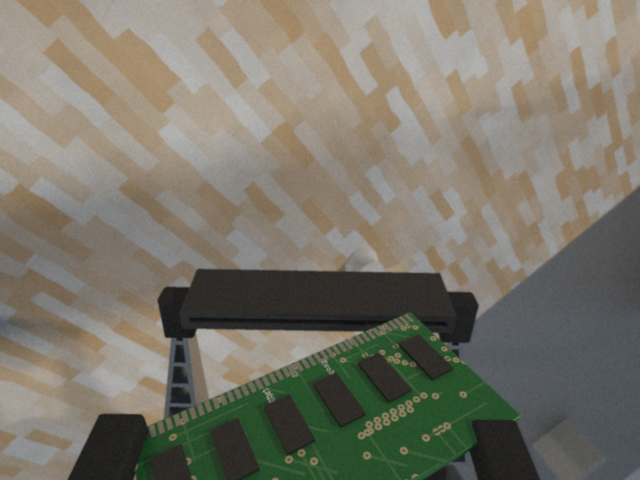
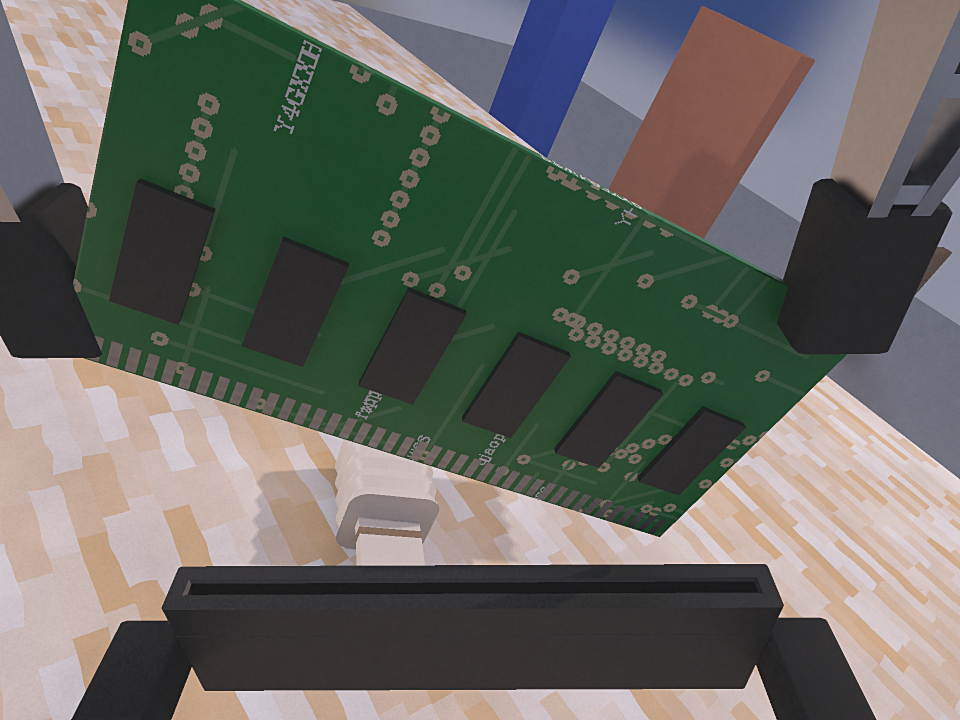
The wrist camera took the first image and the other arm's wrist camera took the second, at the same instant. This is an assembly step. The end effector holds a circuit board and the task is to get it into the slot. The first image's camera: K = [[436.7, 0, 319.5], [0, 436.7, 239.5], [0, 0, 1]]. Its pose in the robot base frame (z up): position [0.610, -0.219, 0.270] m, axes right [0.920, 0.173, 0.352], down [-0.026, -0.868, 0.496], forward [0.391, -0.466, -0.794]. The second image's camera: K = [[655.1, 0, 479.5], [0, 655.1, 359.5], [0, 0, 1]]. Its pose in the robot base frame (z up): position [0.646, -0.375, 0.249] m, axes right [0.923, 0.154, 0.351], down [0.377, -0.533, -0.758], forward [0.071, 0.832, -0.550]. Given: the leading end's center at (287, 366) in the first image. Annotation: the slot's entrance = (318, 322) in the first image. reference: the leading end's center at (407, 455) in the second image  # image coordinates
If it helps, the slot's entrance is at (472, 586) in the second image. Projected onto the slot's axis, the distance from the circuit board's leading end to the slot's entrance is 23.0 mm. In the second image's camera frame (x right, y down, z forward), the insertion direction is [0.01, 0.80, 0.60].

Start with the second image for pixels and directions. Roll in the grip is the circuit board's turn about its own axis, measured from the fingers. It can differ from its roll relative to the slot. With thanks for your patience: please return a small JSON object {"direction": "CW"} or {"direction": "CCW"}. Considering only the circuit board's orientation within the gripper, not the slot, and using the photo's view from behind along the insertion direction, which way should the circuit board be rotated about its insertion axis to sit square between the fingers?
{"direction": "CW"}

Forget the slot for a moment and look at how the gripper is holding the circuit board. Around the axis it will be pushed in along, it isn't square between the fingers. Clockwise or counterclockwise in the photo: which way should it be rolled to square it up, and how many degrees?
clockwise, 4.5 degrees

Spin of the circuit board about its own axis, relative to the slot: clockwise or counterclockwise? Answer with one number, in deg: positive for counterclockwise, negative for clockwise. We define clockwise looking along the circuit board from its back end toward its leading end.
+4.0

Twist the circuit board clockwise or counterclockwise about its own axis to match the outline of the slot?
Clockwise

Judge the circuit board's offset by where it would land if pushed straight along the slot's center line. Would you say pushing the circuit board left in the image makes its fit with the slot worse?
Yes

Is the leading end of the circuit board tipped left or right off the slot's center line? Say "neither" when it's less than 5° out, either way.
Left

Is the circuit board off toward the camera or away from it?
away

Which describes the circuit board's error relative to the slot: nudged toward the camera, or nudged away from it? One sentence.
It's nudged away from the camera.

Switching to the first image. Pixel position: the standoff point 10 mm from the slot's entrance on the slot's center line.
(317, 345)

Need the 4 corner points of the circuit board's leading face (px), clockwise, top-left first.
(137, 430), (404, 313), (404, 317), (138, 434)

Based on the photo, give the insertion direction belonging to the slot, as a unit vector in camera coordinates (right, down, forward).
[0.01, -0.54, 0.84]

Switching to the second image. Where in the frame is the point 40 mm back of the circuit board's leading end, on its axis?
(564, 206)

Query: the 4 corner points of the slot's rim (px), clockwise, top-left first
(202, 581), (743, 579), (747, 590), (197, 593)

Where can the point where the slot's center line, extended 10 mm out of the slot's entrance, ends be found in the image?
(471, 544)

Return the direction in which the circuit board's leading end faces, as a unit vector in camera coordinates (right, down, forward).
[-0.47, 0.73, 0.51]

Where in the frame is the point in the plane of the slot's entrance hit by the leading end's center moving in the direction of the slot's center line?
(418, 560)

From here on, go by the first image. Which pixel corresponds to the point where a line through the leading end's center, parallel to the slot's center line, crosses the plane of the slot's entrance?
(292, 311)

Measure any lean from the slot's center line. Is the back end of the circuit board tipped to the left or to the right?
right

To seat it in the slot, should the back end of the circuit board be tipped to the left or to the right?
left
